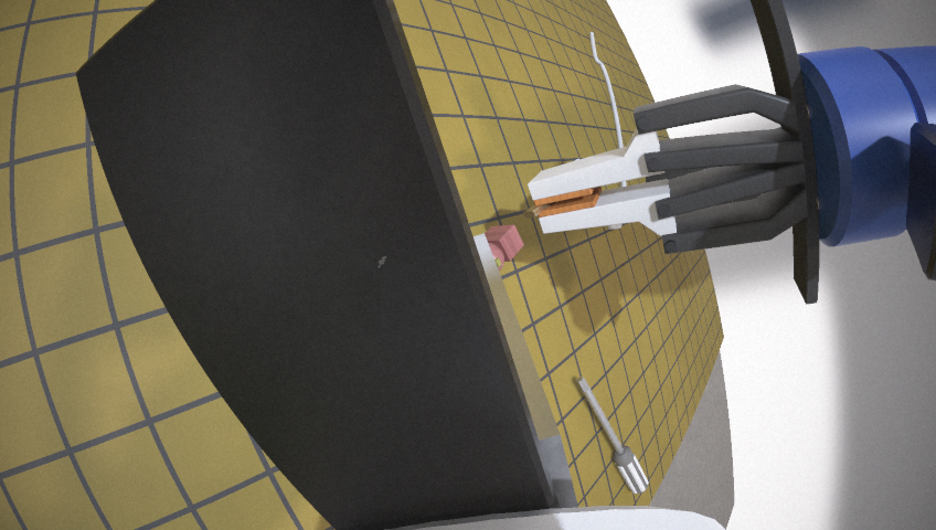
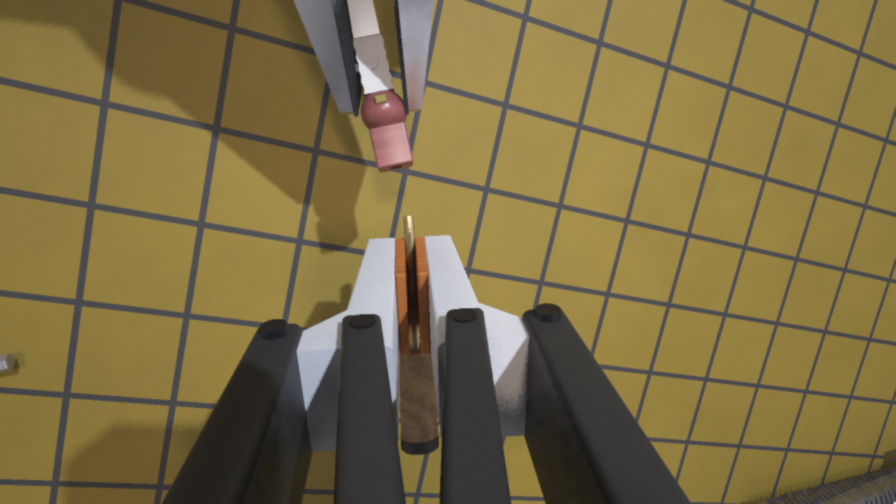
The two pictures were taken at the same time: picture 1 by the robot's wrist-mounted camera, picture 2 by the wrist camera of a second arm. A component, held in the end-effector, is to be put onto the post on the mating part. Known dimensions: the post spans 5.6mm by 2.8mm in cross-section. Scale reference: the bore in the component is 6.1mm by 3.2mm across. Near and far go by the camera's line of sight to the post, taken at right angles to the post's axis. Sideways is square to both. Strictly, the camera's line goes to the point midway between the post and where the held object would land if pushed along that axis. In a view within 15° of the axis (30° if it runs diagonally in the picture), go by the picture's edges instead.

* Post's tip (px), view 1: (529, 214)
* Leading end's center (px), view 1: (507, 235)
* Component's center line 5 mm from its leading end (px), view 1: (500, 243)
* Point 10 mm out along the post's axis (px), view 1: (513, 225)
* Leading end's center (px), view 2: (396, 167)
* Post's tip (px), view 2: (408, 217)
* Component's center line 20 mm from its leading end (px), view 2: (379, 93)
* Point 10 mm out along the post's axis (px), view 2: (406, 179)
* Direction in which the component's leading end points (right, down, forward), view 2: [0.21, 0.97, 0.07]
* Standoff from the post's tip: 13.6 mm
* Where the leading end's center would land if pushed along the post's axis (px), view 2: (398, 217)
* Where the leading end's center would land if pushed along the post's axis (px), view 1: (528, 220)
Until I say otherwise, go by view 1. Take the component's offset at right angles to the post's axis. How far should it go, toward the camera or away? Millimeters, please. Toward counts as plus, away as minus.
+2.3 mm
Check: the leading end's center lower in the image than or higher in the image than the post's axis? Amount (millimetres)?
2.0 mm lower
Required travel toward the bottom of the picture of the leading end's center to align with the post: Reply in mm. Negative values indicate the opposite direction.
-2.0
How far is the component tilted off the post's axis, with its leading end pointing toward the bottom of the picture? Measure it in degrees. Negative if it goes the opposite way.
-10
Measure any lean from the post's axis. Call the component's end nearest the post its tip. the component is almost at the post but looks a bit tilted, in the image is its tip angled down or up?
its tip is angled up.
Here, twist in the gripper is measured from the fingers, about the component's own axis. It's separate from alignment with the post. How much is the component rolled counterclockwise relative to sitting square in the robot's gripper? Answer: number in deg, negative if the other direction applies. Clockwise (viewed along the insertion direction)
4
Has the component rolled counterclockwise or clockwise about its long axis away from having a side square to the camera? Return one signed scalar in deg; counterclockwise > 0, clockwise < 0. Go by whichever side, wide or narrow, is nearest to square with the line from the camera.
-31
